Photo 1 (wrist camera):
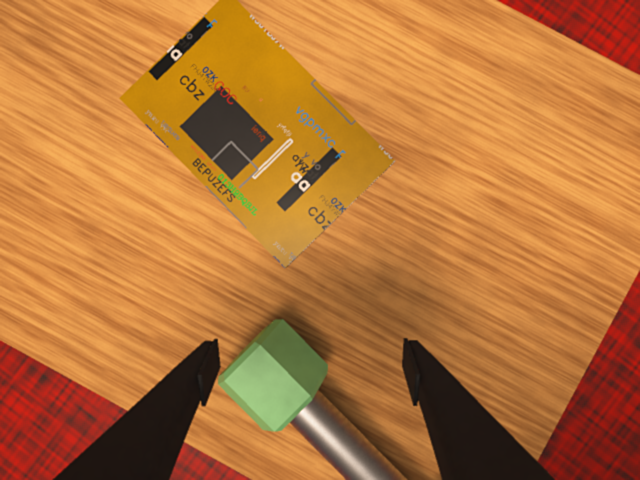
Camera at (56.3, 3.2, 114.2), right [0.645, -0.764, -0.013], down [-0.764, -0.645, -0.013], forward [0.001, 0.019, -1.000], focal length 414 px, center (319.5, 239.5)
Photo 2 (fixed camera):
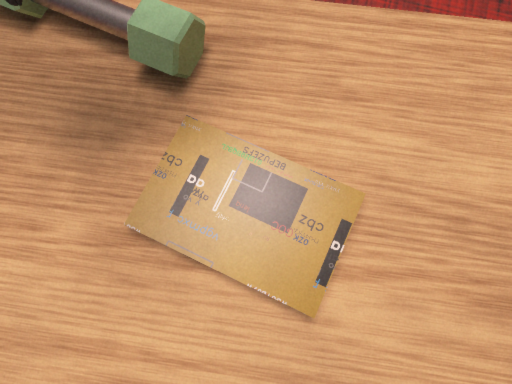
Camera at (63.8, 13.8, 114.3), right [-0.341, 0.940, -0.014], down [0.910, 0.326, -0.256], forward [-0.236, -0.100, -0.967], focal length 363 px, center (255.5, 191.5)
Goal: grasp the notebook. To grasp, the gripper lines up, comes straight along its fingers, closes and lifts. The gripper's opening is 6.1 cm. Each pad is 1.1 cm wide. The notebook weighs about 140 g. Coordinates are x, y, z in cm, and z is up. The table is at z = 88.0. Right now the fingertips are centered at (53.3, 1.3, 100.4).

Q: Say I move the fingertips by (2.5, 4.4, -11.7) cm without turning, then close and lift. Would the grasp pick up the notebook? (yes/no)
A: no

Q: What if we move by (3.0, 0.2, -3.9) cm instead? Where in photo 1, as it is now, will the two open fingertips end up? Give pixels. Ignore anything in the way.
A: (285, 272) and (428, 271)

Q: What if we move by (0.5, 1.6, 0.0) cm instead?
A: (191, 309) and (374, 308)

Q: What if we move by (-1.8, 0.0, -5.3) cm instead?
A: (223, 352) and (355, 352)

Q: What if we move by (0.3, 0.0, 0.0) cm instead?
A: (224, 346) and (407, 346)
